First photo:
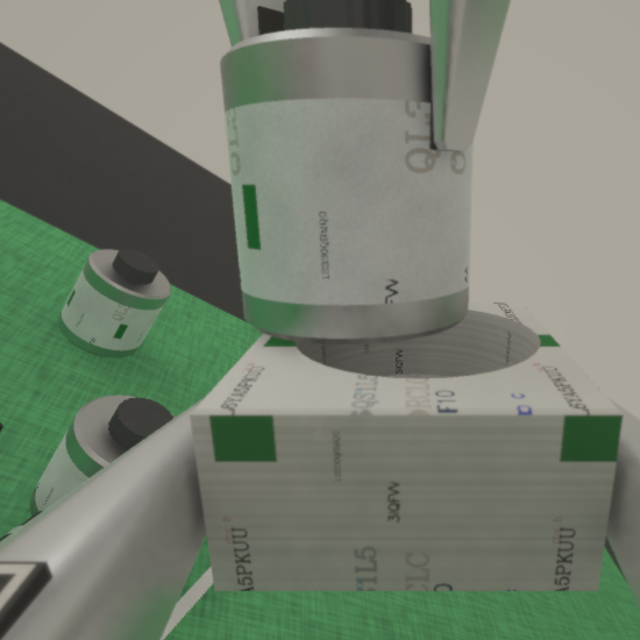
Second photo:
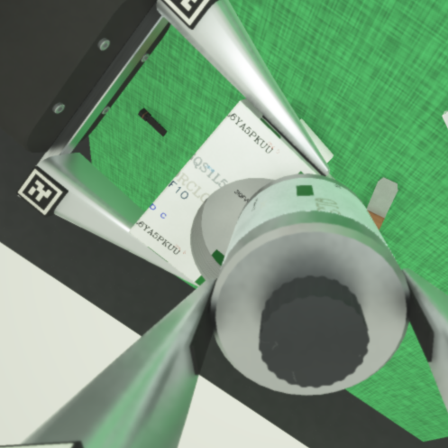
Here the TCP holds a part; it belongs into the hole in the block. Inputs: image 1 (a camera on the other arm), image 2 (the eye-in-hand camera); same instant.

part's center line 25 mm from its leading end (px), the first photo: (355, 228)
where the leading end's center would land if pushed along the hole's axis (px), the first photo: (358, 321)
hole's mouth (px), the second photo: (259, 245)
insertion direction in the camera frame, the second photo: [-0.03, -0.38, 0.93]
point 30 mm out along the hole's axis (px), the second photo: (253, 274)
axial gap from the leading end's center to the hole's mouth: 1.9 mm
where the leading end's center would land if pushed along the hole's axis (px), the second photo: (304, 239)

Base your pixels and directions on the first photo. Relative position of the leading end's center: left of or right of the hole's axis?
left
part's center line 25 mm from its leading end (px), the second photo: (306, 263)
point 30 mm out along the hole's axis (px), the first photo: (418, 220)
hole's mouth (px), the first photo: (417, 334)
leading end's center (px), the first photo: (358, 315)
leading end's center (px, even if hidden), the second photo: (304, 240)

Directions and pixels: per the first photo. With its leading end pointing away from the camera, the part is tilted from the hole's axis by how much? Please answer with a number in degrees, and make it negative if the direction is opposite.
-1

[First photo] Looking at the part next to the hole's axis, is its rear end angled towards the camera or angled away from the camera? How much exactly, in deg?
1 degree away

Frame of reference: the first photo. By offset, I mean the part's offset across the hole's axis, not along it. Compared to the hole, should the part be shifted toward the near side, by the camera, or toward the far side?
Toward the near side, 13.5 mm.

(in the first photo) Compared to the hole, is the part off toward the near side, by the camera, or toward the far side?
Toward the far side, 13.5 mm.
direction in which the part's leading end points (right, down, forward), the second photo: [-0.05, -0.39, 0.92]

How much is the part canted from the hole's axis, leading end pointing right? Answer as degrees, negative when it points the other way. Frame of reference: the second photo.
-1

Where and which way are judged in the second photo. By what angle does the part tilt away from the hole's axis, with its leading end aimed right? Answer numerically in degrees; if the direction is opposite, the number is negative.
-1
